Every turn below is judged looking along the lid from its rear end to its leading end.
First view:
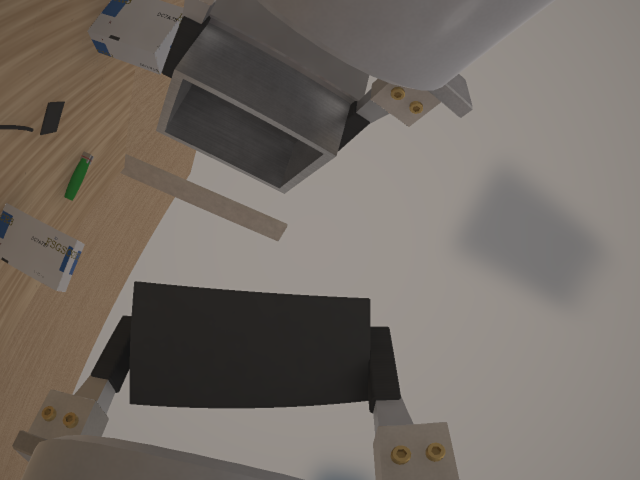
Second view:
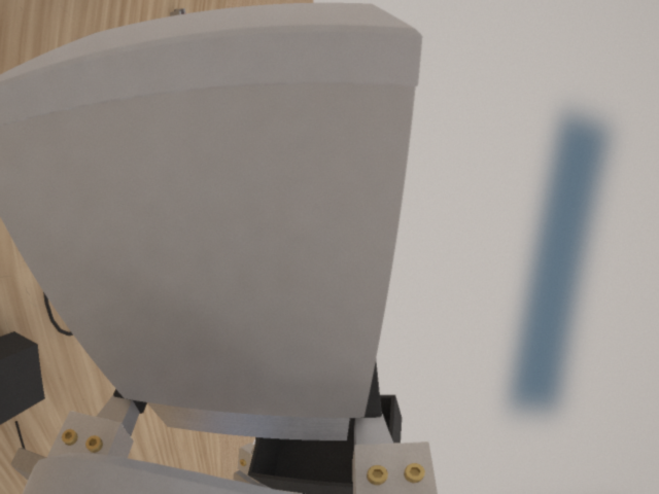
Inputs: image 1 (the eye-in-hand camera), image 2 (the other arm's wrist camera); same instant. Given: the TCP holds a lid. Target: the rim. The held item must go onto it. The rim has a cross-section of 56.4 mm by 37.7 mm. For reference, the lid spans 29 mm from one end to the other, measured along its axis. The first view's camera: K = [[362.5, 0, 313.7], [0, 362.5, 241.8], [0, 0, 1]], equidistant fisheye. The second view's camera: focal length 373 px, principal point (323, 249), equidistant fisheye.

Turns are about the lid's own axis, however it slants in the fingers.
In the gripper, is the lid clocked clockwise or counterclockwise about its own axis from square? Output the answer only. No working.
Clockwise
